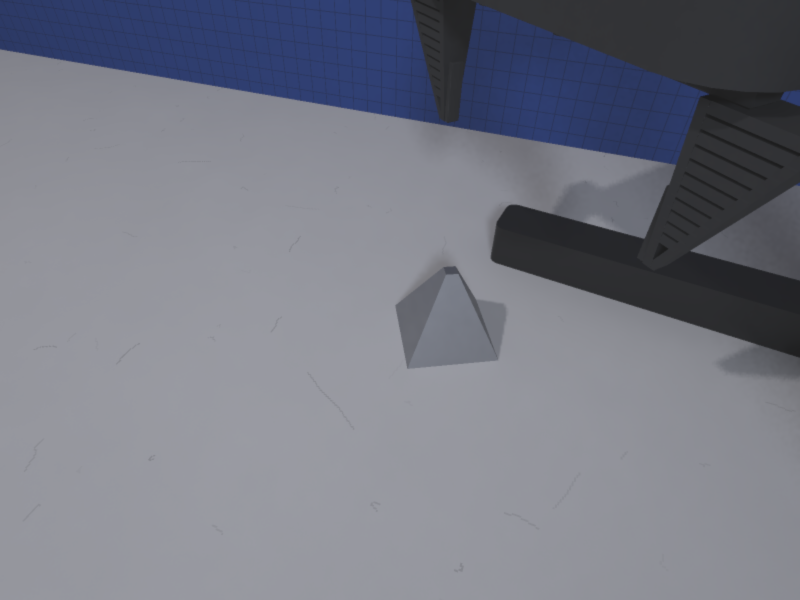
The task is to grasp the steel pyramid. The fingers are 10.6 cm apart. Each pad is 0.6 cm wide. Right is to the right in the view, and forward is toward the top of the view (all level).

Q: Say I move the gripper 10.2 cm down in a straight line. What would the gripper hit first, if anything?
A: The table
